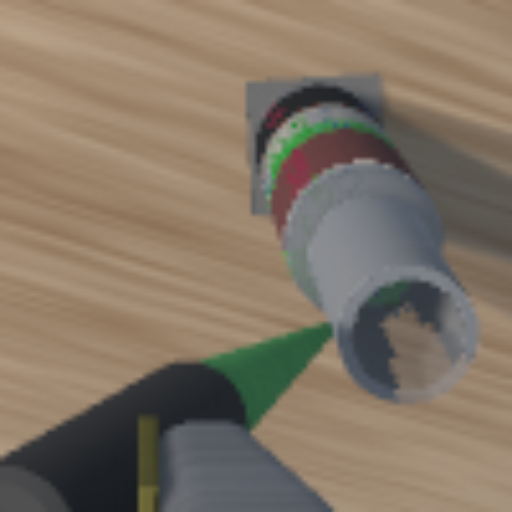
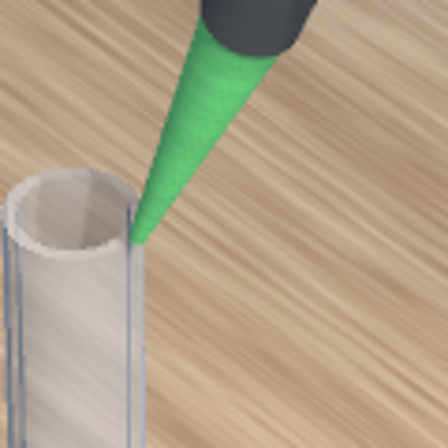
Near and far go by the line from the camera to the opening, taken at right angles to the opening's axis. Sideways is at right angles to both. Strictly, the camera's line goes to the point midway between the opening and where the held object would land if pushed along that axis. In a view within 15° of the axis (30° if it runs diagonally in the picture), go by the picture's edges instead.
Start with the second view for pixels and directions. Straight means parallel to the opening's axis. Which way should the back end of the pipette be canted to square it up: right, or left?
It should be canted left.
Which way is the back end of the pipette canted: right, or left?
It's canted right.
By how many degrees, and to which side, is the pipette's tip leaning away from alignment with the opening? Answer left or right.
16 degrees, left
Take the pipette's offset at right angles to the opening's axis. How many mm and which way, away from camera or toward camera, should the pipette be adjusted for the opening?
5.7 mm away from the camera.
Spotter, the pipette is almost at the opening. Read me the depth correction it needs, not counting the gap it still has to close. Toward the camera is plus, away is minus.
-5.7 mm
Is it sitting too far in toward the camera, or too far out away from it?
Too far in toward the camera
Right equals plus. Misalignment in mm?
6.4 mm
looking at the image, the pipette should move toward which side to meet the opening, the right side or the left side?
the left side
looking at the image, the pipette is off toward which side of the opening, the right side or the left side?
the right side
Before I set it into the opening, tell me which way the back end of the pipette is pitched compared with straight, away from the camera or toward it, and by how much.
Toward the camera by 15°
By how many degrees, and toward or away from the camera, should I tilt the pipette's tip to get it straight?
15 degrees, toward the camera.
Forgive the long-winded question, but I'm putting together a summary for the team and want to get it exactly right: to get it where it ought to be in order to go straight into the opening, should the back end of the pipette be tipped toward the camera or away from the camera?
Away
